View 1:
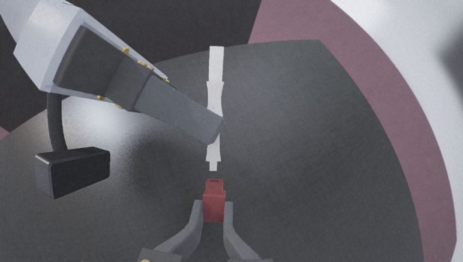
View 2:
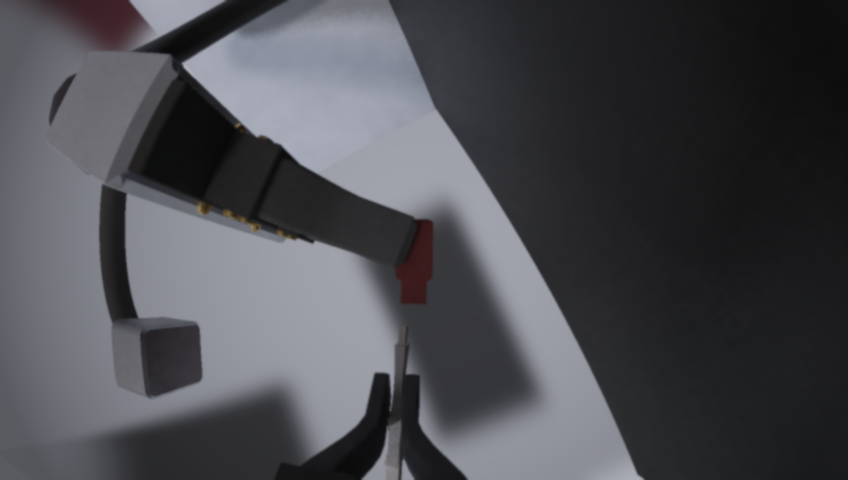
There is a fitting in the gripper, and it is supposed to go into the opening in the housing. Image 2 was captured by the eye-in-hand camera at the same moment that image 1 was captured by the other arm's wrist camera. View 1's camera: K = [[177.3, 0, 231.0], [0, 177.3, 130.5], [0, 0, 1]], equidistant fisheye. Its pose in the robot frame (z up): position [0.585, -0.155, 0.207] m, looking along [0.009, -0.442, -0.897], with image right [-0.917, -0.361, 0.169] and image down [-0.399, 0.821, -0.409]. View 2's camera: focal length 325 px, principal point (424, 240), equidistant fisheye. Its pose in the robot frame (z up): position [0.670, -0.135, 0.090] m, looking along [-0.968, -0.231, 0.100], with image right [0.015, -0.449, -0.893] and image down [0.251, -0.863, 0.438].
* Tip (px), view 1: (213, 170)
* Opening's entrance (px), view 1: (214, 180)
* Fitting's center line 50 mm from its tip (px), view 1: (215, 73)
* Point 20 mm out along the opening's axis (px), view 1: (215, 144)
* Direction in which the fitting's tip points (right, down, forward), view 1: [-0.03, 1.00, 0.09]
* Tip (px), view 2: (403, 325)
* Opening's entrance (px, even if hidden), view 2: (413, 303)
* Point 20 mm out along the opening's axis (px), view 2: (412, 368)
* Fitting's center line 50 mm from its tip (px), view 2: (394, 470)
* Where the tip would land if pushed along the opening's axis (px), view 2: (404, 302)
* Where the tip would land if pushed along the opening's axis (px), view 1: (213, 182)
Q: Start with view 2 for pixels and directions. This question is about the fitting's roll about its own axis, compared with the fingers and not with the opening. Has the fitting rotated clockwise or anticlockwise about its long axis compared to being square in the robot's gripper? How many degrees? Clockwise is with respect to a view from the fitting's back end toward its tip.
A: Unclear from this view: probably between 3 degrees clockwise and 32 degrees anticlockwise. A closer look or another angle would help.
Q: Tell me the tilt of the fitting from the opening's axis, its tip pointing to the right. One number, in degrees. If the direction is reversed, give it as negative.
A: 3
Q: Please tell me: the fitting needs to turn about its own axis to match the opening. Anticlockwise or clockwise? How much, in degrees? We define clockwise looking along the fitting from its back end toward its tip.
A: Unclear from this view: probably between 16 degrees clockwise and 19 degrees anticlockwise. I'd look again from closer, or from another side.
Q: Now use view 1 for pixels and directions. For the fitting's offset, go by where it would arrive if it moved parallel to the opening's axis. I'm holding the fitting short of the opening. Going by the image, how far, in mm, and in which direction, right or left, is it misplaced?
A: 0.9 mm, left
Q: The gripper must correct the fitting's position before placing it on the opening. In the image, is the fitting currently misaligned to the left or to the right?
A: To the left
